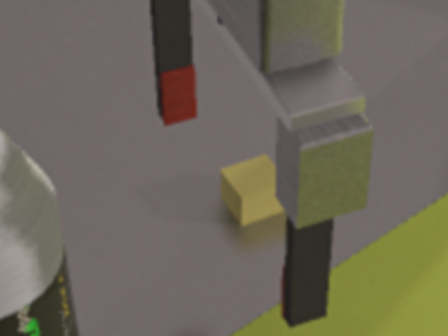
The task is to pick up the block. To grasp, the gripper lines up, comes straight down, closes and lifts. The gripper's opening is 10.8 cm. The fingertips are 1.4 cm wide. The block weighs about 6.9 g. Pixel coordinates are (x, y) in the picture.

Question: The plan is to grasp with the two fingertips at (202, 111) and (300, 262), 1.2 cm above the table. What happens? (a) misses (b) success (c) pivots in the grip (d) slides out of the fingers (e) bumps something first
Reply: b
